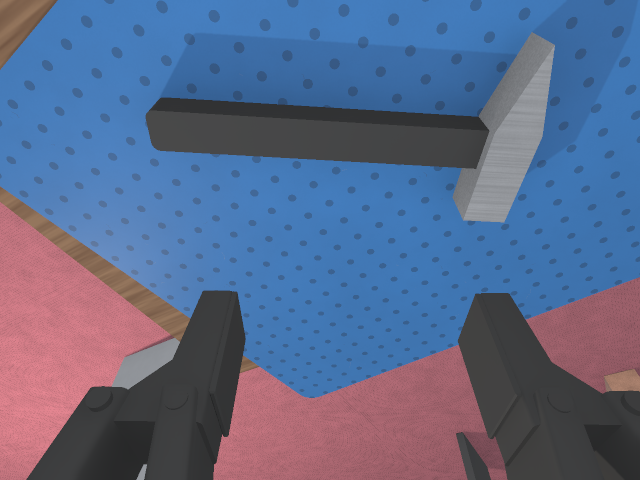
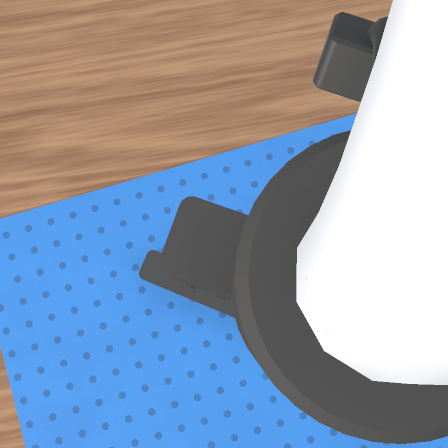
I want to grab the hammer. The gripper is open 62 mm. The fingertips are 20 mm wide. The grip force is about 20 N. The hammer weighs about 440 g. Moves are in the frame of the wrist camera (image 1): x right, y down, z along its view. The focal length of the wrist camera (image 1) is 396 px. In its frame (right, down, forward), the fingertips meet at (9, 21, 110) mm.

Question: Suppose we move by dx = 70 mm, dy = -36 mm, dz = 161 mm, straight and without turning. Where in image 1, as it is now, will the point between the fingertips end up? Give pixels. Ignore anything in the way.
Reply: (436, 218)

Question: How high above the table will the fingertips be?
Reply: 0 mm

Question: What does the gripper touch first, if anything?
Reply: The hammer

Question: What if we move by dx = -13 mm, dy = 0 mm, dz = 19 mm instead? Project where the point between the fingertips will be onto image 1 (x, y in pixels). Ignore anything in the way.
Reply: (309, 305)

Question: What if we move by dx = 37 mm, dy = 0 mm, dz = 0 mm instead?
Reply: (485, 317)

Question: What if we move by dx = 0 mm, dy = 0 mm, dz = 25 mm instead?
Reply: (347, 302)

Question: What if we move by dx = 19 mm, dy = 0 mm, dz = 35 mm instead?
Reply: (398, 298)
